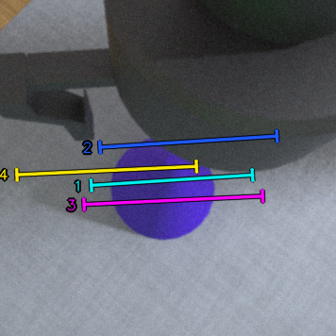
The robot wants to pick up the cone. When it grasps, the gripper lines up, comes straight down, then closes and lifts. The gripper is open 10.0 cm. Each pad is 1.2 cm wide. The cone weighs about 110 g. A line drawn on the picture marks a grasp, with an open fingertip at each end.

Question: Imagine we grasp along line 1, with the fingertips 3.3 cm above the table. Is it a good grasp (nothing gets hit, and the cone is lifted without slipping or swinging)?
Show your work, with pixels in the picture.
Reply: Open fingertips: [91, 185] and [252, 174]
Way in: clear.
The fingers overlap it by 4.3 cm from their tips.
Width at the pads: 4.4 cm
Once gripped, the pads press on it about 25° from head-on.
Weight: about 110 g
Center of mass: [164, 181], 0.1 cm horizontally from the middle of where it's gripped
The pads can hold that.
Answer: Yes.
